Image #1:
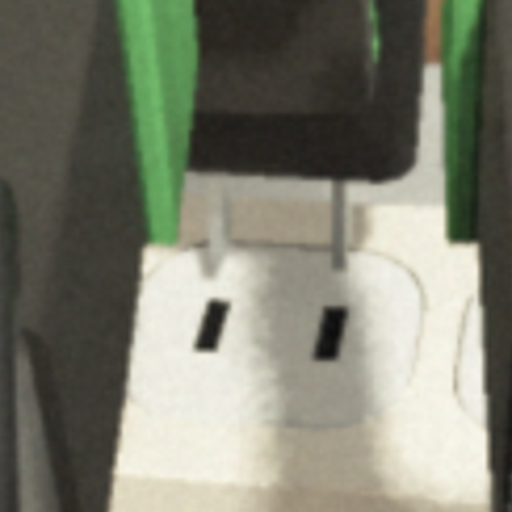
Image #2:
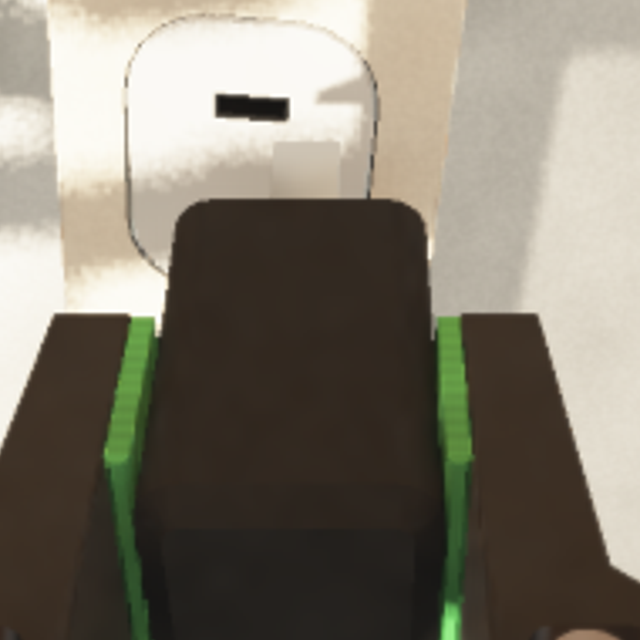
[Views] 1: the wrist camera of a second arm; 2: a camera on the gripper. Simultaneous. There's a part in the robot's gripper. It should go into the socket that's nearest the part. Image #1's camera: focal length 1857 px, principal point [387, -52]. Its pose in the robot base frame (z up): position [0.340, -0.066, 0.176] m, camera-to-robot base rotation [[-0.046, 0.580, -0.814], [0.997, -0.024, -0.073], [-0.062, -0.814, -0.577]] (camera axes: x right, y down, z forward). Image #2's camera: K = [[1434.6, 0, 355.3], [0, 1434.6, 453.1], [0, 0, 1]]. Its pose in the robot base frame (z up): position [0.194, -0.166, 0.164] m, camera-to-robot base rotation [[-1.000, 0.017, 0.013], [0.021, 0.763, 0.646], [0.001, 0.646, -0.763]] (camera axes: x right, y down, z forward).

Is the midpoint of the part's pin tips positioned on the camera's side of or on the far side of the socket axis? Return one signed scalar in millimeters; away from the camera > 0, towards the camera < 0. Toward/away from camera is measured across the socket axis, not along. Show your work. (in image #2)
Image #2: tip at [308, 200], socket at [249, 164]
Image #1: tip at [281, 248], socket at [271, 329]
Let g be the gap along the axis, d the offset away from image #2's camera, and s the offset to the right in image #2
s ≈ 6.2 mm
In image #2 it looks 2.7 mm out along the axis: 0.49 g + 0.87 d - 0.04 s = 2.7
In image #1 it looks 8.1 mm out along the axis: 0.69 g - 0.23 d + 0.69 s = 8.1
Solving: g = 5.6 mm, d = 0.2 mm
Answer: 0.2
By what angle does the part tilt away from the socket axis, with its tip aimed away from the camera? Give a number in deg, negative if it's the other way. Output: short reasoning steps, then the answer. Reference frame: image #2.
Tip at [308, 200]
50 mm back along its center line: [294, 588]
If it were straight, that would be at [292, 550]
The difference has a component of 38.6 px away from the camera
At about 9.6 px/mm, that's 38.6 / 9.6 = 4.0 mm
Its tail end leans asin(4.0 / 50) = 5° that way, so its tip points towards the camera
Answer: -5
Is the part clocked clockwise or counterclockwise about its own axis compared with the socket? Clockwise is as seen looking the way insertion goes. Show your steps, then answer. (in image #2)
Across its tip, its midline runs from [277, 200] to [340, 200]
Matched to the socket, that would run from [277, 198] to [340, 202]
So it's rolled about 5° counterclockwise
Answer: counterclockwise
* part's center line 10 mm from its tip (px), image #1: [280, 178]
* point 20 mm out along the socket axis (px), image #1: [251, 187]
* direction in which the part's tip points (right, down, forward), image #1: [-0.02, 0.81, 0.58]
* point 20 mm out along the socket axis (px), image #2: [237, 272]
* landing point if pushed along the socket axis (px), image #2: [309, 172]
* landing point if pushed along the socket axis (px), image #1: [286, 286]
